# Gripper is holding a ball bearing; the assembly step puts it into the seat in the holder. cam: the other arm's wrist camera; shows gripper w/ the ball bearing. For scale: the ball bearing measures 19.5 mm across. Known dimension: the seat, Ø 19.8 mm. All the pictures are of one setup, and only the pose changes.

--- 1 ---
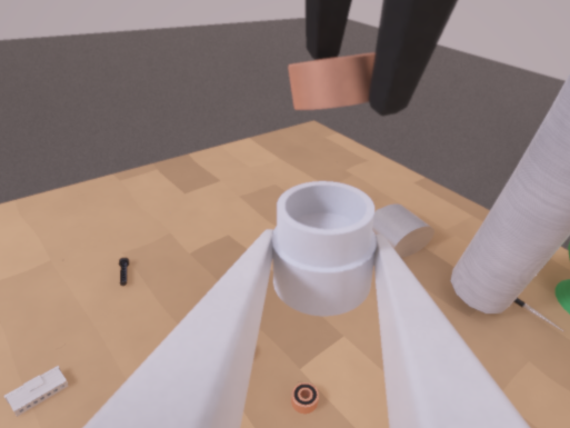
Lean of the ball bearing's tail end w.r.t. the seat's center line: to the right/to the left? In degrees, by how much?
Left, 10°
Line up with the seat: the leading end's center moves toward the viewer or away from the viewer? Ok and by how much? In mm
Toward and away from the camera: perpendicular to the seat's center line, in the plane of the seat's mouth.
Toward, 1 mm
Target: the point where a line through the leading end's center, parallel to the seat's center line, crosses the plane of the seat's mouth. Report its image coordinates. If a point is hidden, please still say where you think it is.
x=334, y=202
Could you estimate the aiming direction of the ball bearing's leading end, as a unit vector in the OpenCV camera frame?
[0.13, 0.93, 0.34]

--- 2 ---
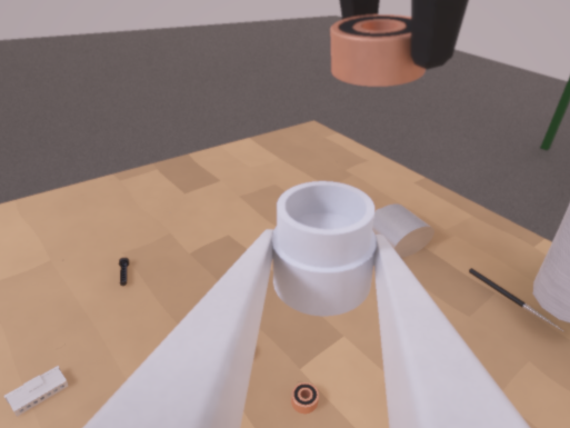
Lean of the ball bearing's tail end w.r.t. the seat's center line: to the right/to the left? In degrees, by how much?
Left, 4°
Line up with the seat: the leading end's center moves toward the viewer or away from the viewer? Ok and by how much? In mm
Toward, 6 mm
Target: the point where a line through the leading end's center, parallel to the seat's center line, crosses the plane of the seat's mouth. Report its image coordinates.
x=364, y=195
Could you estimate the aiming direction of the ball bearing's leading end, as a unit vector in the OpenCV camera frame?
[0.04, 0.79, 0.61]

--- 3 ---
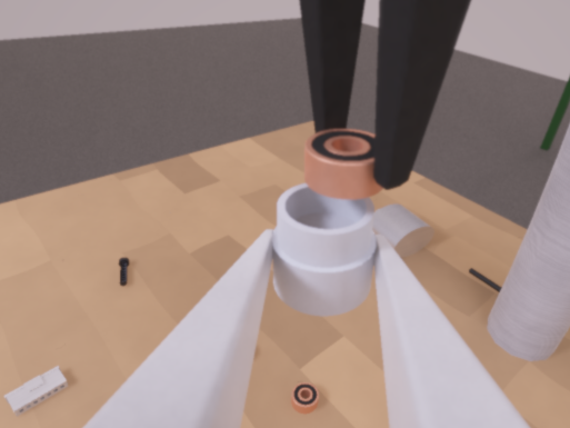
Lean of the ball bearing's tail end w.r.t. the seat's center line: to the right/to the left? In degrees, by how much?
0°
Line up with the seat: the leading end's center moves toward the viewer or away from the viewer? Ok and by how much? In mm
Toward, 3 mm
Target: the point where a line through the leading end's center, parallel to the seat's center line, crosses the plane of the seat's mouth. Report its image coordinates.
x=343, y=198
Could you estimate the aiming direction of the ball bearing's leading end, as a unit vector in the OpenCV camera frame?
[-0.03, 0.83, 0.56]

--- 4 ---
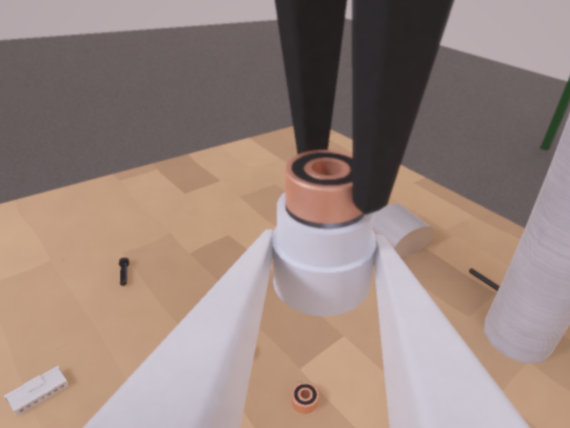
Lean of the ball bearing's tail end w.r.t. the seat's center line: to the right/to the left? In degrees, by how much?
0°
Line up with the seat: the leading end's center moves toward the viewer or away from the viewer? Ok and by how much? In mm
0 mm
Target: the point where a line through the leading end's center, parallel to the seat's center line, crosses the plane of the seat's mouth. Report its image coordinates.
x=325, y=205
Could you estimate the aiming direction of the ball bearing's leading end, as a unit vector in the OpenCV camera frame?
[-0.04, 0.83, 0.56]

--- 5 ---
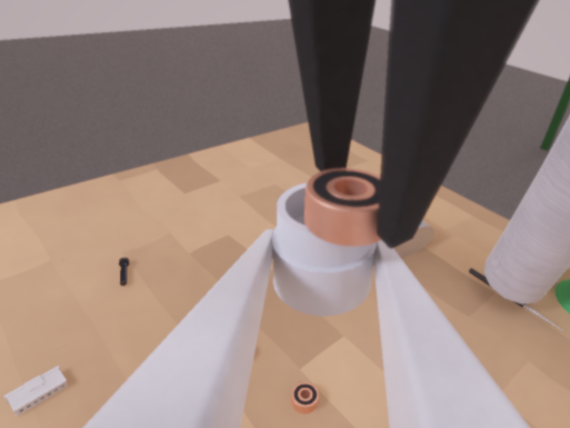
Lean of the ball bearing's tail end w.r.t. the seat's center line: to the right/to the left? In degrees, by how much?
Right, 1°
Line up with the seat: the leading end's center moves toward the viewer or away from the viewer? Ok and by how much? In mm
Away, 7 mm
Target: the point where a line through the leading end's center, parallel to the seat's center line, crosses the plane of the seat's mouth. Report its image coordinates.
x=347, y=223
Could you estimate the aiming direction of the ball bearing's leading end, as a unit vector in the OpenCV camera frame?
[-0.06, 0.84, 0.54]

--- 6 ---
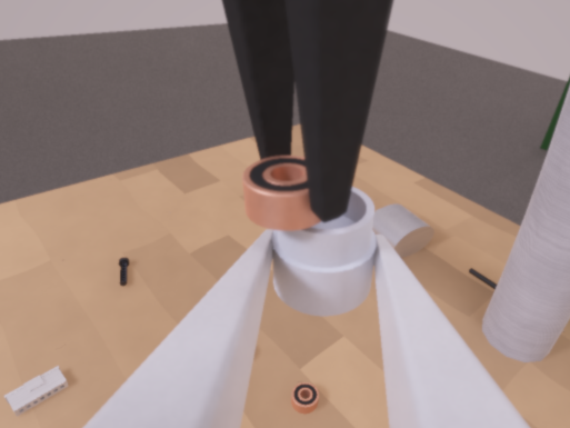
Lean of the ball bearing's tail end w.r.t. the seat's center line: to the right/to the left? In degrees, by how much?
Left, 1°
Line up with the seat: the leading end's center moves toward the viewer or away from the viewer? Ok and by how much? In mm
Away, 4 mm
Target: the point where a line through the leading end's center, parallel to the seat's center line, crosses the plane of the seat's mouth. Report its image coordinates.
x=287, y=212
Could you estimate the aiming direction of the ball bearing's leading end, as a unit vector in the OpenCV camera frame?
[-0.02, 0.84, 0.54]

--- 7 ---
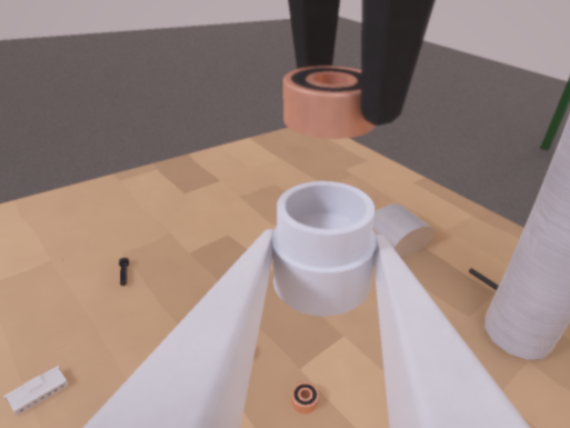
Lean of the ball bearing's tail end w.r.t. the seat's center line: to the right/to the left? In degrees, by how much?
0°
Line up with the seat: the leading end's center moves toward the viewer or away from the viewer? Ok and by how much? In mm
0 mm
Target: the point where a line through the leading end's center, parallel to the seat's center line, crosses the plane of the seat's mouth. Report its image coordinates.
x=325, y=205
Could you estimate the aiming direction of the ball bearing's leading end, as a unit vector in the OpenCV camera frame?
[-0.03, 0.83, 0.56]

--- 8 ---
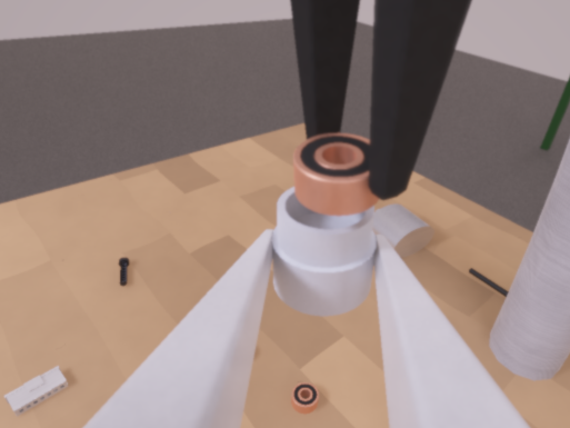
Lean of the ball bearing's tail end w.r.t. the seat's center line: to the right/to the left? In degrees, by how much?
Left, 1°
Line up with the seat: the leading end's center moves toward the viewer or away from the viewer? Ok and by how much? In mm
Away, 4 mm
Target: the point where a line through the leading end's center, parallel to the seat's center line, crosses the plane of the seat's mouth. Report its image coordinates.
x=336, y=214
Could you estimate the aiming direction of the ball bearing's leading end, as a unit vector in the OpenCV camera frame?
[-0.01, 0.76, 0.65]
